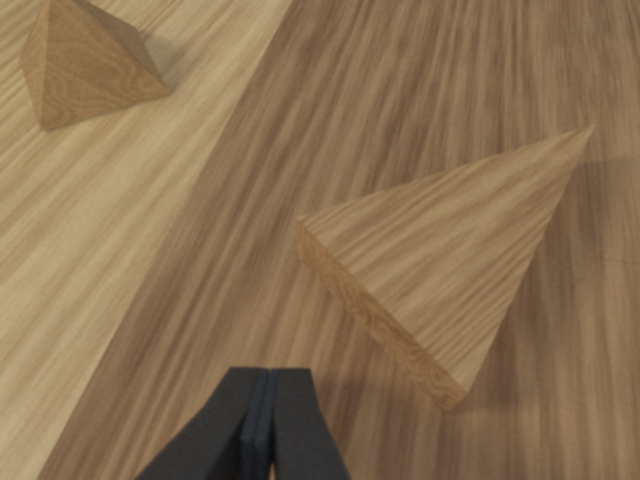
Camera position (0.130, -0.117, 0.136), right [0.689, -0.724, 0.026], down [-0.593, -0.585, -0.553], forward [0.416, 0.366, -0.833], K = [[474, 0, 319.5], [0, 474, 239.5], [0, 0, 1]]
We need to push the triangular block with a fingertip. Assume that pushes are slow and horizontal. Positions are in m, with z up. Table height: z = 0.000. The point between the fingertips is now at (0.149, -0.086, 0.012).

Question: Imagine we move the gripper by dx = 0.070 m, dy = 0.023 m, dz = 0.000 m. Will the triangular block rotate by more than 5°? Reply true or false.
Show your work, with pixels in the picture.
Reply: The push goes from (270, 391) to (376, 193).
In the picture, it goes mostly up.
The center of mass is at (451, 247).
The push's line passes left of the center of mass.
Pushing up, left of the center of mass, turns it clockwise.
Answer: true

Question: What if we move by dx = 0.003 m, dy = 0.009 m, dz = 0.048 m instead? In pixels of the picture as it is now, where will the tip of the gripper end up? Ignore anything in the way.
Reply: (232, 267)

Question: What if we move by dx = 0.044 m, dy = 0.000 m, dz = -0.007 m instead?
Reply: (375, 294)
